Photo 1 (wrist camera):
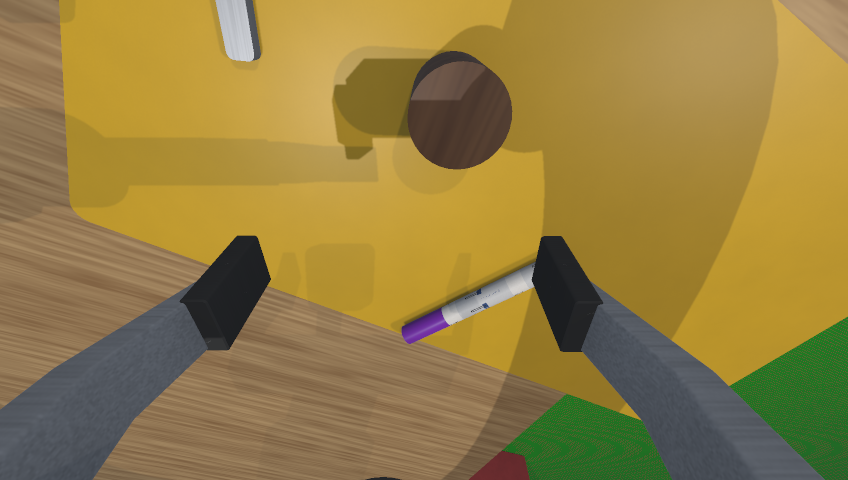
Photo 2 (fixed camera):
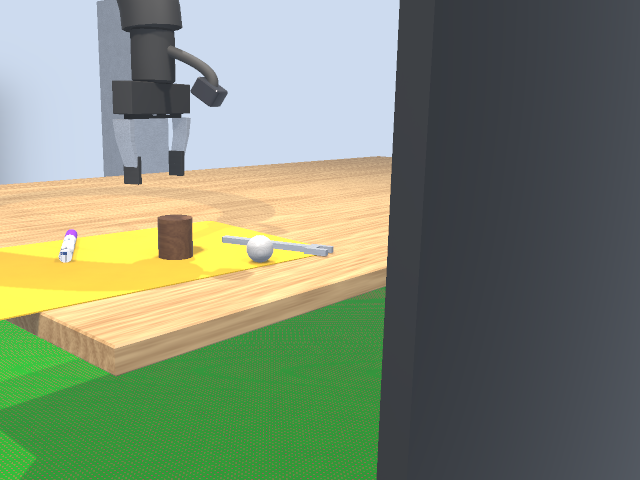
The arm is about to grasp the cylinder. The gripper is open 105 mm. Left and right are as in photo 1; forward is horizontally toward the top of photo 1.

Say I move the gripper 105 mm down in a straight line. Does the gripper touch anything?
Yes.
